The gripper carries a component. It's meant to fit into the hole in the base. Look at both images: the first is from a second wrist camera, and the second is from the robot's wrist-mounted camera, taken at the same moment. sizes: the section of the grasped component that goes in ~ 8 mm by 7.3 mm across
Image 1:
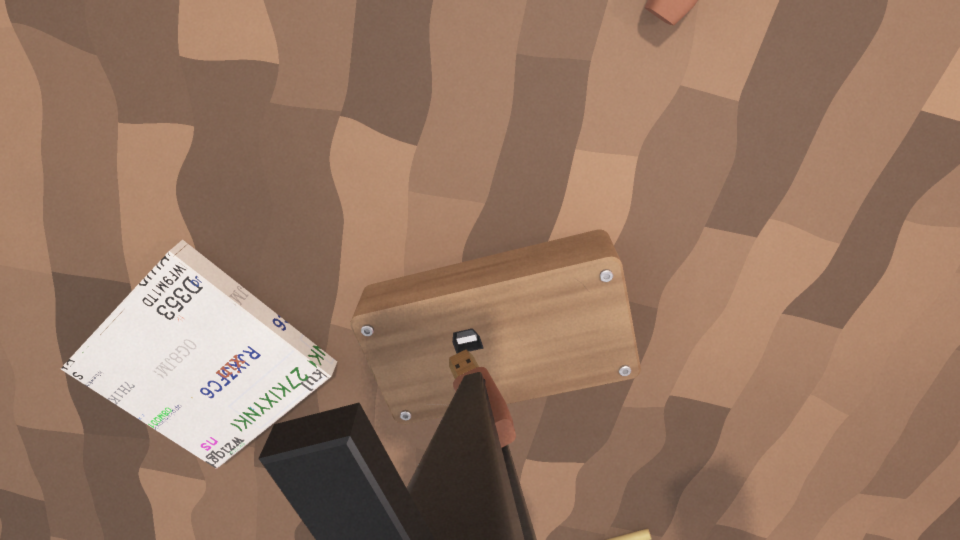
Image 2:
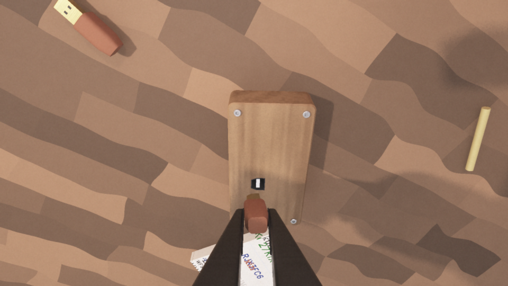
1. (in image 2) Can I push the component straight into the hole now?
Not yet. Swing the component's back end 4 deg to the left and 19 deg further from the camera, pivoting on its tip. Turn it 2 deg clockwise, as seen from its back end. Move the component 3.2 mm to the right. Then guide it straight in.
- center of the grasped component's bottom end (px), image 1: (461, 361)
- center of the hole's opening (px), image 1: (466, 340)
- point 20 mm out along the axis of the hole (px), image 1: (464, 379)
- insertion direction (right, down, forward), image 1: [0.02, -0.47, 0.88]
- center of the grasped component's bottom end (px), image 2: (252, 199)
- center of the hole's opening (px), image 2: (257, 184)
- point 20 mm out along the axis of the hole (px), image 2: (258, 205)
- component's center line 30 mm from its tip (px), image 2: (257, 222)
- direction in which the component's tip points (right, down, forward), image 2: [-0.07, -0.17, 0.98]
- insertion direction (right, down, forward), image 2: [0.00, -0.49, 0.87]
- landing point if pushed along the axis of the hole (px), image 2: (252, 184)
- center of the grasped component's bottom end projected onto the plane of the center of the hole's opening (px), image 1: (463, 333)
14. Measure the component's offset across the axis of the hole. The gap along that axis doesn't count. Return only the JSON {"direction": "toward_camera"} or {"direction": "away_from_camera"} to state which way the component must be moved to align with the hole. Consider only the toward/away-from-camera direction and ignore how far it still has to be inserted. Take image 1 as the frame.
{"direction": "away_from_camera"}
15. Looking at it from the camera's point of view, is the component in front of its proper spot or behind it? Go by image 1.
front
